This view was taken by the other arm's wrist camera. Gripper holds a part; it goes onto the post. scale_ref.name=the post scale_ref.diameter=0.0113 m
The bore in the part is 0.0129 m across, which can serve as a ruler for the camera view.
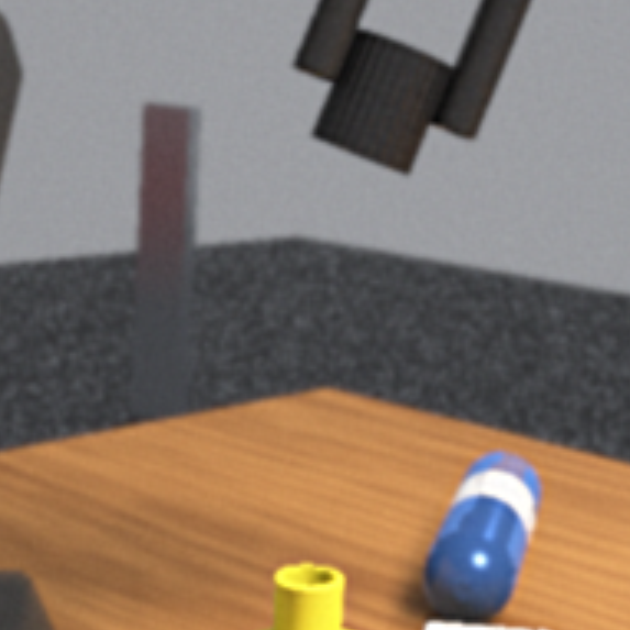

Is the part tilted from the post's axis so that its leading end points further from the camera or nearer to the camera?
nearer
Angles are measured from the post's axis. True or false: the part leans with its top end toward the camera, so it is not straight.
False
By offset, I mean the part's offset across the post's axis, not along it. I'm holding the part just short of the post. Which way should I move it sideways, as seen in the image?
Left.
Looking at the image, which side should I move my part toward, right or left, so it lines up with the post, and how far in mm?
Left, 5 mm
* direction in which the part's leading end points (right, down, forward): [-0.38, 0.92, -0.06]
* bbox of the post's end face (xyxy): [275, 565, 342, 588]
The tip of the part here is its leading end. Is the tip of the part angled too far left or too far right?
Too far left
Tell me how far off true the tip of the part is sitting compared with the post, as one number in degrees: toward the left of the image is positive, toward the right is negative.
20°
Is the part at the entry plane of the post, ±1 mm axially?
no
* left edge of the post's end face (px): (275, 575)
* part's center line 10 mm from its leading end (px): (382, 100)
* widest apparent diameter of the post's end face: 67 px
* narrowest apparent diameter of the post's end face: 23 px
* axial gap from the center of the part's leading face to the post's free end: 71 mm
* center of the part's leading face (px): (359, 156)
